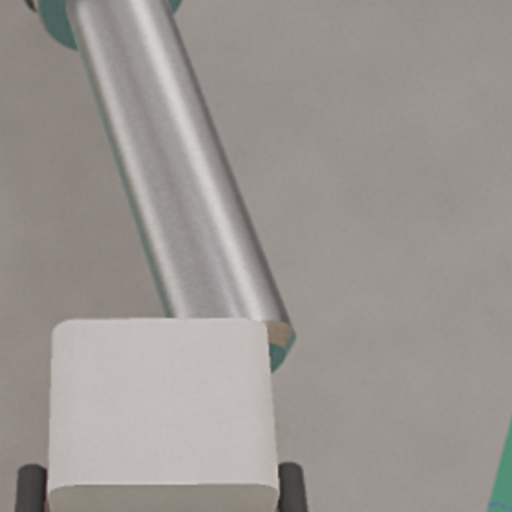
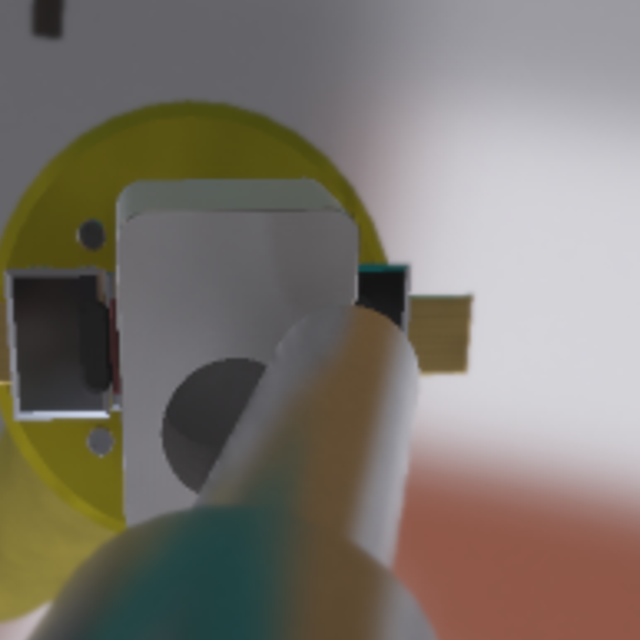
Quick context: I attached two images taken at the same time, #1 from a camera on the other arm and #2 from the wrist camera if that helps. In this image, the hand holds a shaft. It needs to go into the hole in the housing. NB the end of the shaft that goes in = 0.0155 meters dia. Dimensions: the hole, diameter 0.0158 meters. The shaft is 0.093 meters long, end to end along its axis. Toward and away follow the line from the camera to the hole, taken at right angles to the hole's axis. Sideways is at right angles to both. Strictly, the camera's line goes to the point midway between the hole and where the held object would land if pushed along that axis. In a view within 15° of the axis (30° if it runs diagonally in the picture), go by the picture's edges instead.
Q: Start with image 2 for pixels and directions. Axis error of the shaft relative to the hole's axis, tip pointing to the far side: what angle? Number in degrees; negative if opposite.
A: 6

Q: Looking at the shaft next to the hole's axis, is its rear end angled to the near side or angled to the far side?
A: Near side

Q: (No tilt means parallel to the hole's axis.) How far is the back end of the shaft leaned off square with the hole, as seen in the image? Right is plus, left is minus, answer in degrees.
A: -13°

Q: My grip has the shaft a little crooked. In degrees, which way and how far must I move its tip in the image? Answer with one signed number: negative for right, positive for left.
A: 13°

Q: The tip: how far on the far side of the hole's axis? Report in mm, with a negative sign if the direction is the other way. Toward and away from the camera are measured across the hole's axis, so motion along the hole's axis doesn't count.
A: -1.5

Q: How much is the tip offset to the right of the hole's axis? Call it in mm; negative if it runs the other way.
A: 12.8

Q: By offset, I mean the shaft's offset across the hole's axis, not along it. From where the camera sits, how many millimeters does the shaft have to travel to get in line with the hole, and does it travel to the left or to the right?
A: 12.8 mm, to the left
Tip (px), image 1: x=243, y=366
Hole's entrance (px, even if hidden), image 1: x=157, y=370
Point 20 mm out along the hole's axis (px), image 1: x=154, y=234
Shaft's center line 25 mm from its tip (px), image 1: x=189, y=213
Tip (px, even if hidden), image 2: x=344, y=380
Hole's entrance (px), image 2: x=233, y=432
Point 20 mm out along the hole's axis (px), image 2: x=249, y=500
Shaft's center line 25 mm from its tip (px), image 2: x=318, y=460
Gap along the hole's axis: 3.9 mm
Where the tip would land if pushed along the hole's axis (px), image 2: x=339, y=369
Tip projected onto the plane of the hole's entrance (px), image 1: x=244, y=393
